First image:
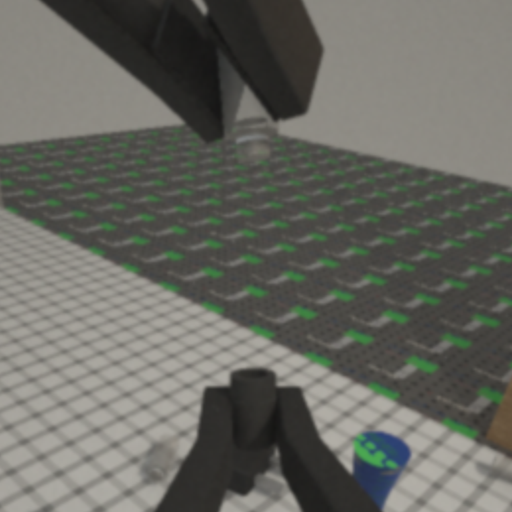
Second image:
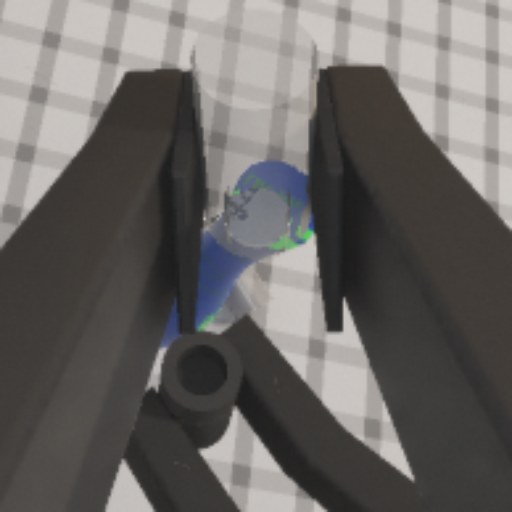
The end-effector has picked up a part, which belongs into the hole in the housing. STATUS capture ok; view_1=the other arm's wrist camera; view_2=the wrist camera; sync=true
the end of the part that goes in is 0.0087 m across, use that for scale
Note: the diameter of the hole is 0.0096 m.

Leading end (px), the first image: [253, 158]
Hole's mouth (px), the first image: [252, 373]
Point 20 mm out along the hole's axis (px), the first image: [252, 310]
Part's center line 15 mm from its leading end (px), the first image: [249, 95]
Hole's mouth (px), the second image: [201, 369]
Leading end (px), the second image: [258, 233]
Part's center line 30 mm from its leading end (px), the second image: [255, 104]
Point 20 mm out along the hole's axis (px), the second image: [210, 326]
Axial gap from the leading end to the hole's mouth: 61 mm
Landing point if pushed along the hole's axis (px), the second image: [220, 389]
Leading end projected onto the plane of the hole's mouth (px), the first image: [254, 378]
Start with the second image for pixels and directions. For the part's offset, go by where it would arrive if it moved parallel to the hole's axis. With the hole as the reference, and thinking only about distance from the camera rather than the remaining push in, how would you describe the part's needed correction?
Further from the camera
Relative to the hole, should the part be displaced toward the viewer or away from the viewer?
Away from the viewer
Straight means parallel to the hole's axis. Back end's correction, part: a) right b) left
a
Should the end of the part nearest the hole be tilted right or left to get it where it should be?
left
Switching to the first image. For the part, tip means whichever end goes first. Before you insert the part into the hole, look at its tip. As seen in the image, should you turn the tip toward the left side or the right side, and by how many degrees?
The left side, 4 degrees
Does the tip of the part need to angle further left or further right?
Further left
